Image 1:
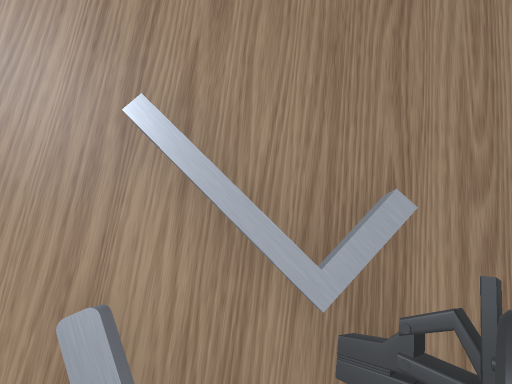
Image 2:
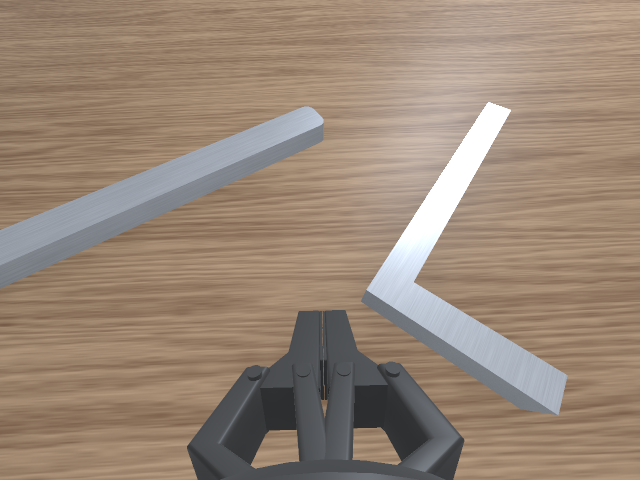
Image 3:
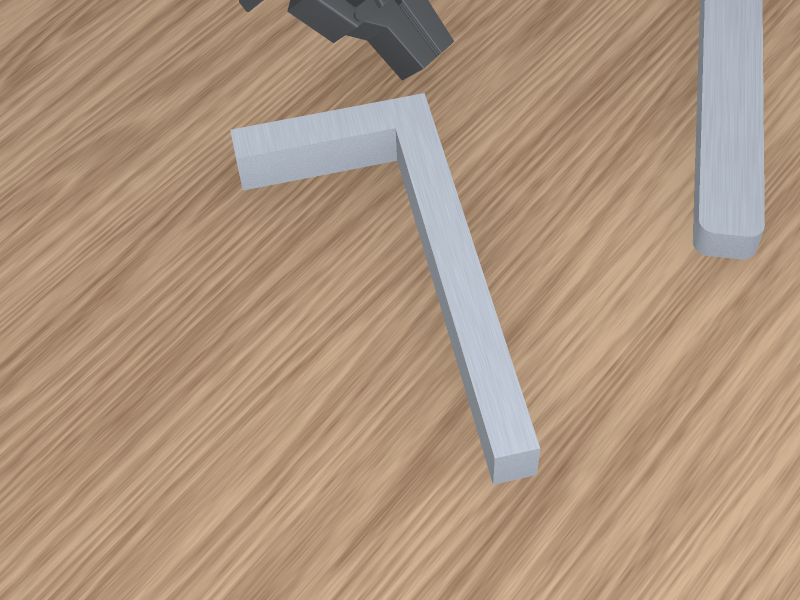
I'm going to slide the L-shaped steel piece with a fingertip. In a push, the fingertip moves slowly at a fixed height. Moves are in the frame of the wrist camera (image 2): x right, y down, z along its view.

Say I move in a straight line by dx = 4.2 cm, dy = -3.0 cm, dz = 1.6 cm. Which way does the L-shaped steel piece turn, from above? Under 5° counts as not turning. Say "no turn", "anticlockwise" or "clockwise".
no turn

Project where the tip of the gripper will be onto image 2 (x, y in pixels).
(405, 258)

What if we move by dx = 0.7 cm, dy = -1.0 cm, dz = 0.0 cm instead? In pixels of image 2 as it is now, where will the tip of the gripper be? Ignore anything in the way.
(337, 305)

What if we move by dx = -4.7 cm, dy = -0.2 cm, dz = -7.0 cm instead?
(50, 456)

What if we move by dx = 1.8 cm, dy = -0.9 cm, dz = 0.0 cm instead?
(362, 307)
